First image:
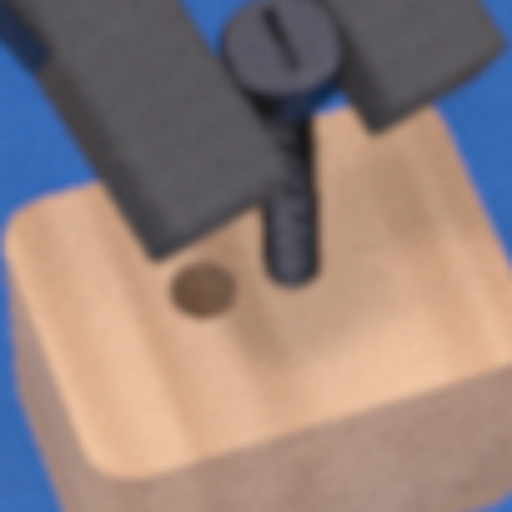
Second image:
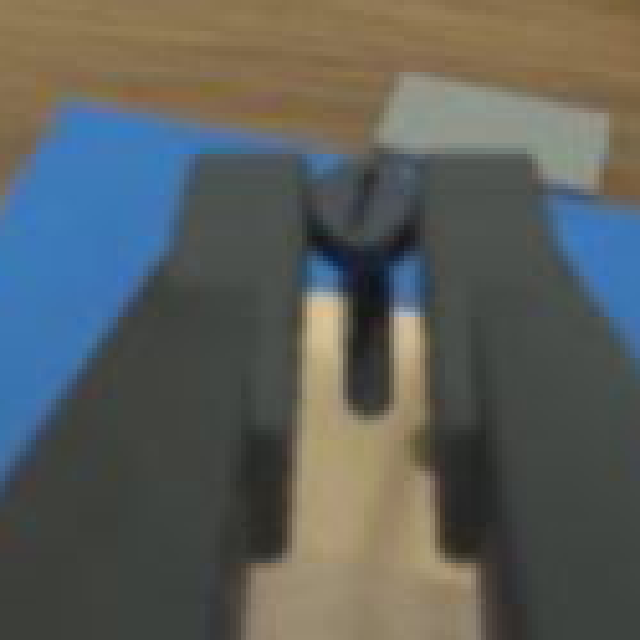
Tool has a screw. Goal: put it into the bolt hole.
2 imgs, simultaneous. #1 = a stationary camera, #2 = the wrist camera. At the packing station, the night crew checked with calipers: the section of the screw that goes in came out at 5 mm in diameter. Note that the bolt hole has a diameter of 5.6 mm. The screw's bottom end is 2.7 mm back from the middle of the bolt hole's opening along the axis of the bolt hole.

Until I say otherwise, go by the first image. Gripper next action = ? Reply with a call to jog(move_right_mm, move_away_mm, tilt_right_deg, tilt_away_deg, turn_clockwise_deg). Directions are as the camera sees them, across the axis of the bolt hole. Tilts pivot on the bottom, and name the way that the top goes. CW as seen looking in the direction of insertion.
jog(-7.3, -0.6, 2, -5, 0)
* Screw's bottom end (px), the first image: [292, 266]
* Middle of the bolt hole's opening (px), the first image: [202, 290]
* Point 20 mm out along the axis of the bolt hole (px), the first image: [199, 161]
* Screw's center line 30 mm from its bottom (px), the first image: [280, 39]
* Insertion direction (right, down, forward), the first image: [0.05, 0.55, 0.83]
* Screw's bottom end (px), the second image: [369, 397]
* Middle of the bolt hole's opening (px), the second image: [435, 447]
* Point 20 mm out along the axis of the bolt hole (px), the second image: [441, 308]
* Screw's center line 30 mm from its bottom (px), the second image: [362, 199]
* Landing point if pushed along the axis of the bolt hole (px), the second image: [369, 414]
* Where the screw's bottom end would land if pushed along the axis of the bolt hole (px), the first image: [292, 283]
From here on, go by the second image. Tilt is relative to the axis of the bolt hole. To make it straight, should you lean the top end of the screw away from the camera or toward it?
away
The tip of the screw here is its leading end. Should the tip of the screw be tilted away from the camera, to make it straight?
No
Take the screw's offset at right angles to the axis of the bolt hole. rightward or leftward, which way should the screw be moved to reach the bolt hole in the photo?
rightward
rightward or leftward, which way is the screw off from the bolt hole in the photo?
leftward
